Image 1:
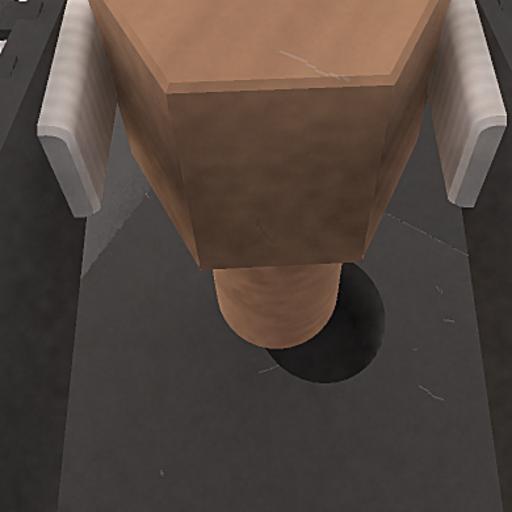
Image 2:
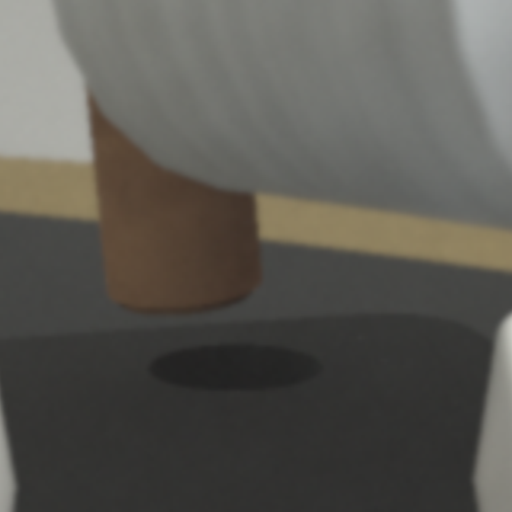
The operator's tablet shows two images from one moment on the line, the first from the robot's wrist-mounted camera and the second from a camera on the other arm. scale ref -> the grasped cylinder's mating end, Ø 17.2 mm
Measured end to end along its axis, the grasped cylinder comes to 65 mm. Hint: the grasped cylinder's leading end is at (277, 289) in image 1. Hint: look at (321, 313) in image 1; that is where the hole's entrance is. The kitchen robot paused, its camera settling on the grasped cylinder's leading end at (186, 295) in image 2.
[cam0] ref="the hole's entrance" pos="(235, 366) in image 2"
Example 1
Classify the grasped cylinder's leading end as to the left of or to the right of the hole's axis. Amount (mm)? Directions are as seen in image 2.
5.5 mm left
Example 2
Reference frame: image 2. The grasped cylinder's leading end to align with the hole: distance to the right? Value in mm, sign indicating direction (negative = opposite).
5.5
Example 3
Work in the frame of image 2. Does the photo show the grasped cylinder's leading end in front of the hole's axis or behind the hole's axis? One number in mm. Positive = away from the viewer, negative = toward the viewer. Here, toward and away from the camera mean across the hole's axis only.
-5.4
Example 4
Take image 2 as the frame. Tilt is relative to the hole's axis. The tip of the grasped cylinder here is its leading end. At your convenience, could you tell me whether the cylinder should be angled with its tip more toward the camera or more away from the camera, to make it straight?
Toward
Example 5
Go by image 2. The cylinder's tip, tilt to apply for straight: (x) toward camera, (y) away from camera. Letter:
x
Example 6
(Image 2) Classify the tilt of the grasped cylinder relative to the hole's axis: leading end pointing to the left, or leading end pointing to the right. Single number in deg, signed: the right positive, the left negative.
4
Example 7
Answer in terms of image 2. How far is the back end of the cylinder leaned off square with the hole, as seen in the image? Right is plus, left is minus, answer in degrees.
-4°
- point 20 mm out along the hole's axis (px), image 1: (341, 259)
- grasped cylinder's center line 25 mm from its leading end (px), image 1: (276, 205)
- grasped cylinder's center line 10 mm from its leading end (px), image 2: (177, 208)
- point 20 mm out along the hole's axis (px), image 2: (234, 195)
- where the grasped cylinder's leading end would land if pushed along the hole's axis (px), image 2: (187, 379)
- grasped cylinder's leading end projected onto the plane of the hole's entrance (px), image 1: (271, 314)
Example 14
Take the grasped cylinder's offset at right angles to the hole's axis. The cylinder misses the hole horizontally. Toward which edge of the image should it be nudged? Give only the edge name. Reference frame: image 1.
right
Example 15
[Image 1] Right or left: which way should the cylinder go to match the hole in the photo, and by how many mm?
Right, 7.2 mm
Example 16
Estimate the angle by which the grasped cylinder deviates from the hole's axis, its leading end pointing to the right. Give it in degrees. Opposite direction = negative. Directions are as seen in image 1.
5
